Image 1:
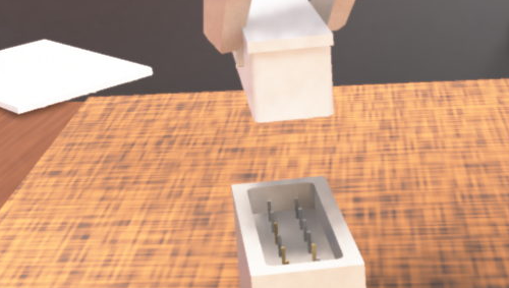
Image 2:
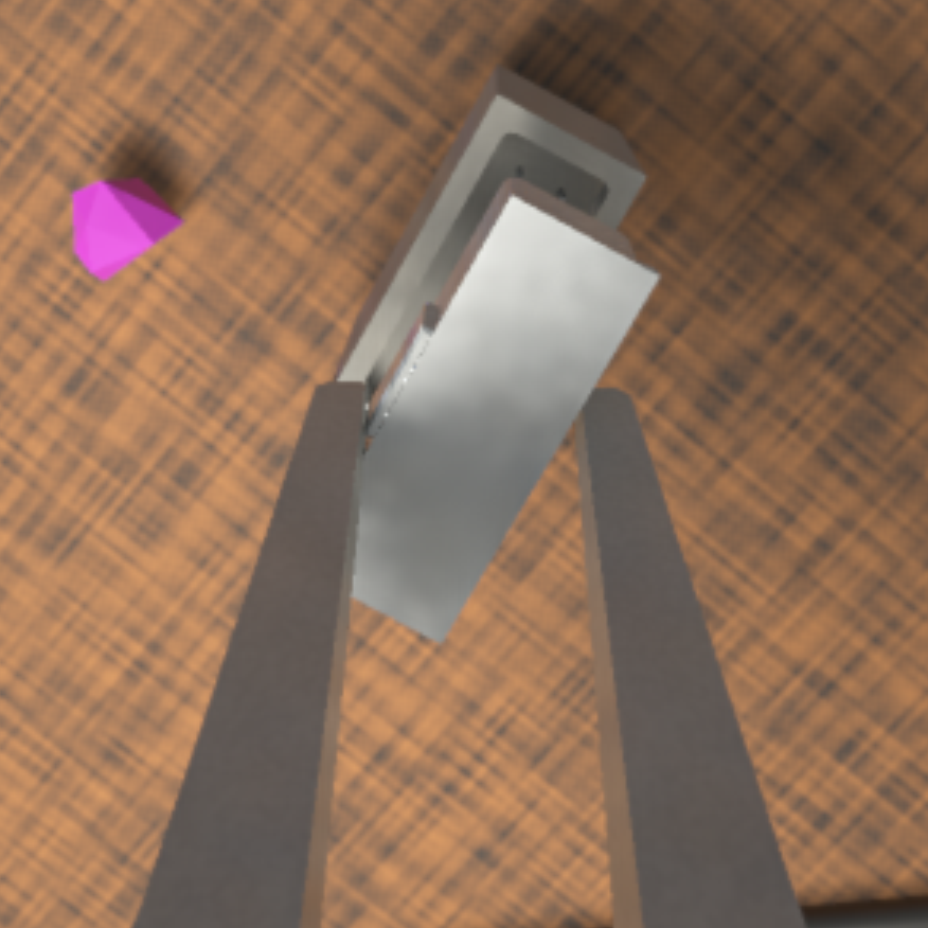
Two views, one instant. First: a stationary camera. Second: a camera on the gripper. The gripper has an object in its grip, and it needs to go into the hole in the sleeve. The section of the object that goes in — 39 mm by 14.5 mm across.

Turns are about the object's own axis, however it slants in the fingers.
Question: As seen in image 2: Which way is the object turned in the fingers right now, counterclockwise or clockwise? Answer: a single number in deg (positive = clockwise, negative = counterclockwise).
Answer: 27
